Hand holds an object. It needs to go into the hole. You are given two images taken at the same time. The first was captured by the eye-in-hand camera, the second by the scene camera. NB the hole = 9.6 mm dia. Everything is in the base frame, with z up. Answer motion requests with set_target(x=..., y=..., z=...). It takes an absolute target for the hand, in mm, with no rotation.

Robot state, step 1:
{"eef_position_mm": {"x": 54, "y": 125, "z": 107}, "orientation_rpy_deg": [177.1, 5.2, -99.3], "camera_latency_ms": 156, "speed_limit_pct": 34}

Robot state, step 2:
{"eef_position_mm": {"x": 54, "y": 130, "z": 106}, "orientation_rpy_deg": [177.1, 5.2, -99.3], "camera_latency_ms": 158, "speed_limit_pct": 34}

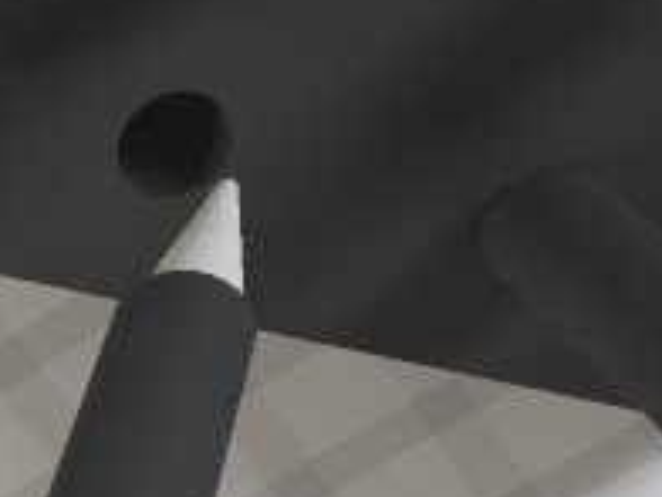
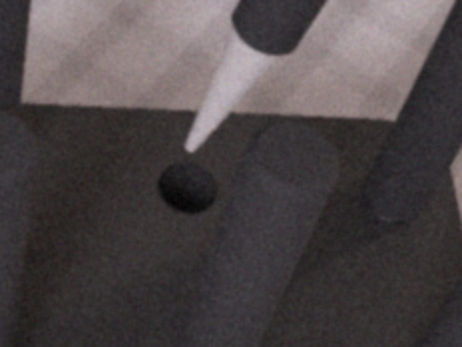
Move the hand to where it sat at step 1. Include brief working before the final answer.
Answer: Now at {"x": 54, "y": 130, "z": 106}
Move by {"x": 0, "y": -5, "z": 1}
x: 54 + 0 = 54
y: 130 - 5 = 125
z: 106 + 1 = 107
So: set_target(x=54, y=125, z=107)

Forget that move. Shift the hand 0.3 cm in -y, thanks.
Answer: set_target(x=54, y=127, z=106)
